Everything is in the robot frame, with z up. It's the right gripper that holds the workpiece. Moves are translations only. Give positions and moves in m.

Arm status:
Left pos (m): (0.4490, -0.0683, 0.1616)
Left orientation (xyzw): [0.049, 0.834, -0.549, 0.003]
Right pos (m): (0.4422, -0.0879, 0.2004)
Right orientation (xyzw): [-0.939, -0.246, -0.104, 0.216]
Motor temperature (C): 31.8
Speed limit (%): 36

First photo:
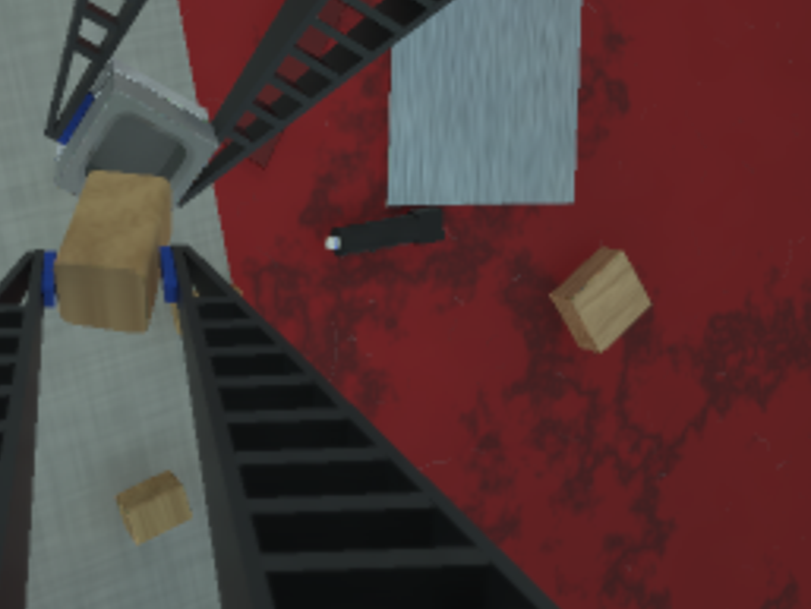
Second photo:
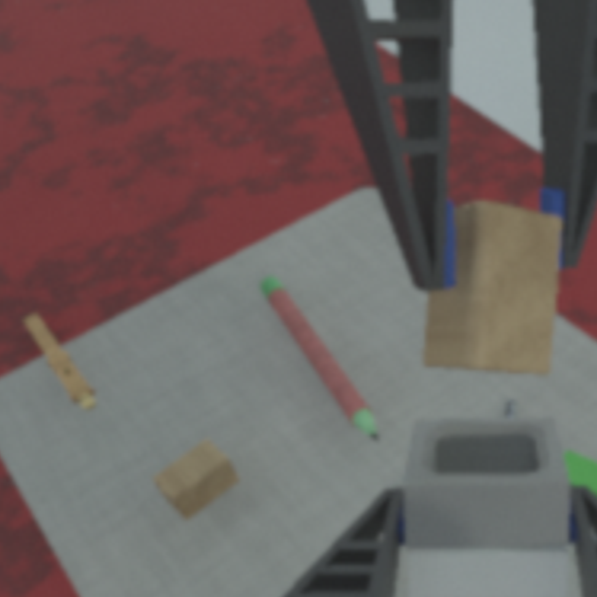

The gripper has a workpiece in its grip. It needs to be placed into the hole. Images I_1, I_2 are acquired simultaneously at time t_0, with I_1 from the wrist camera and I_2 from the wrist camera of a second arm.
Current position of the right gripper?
(0.4422, -0.0879, 0.2004)
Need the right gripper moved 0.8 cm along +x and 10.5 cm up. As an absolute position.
(0.4502, -0.0879, 0.3054)
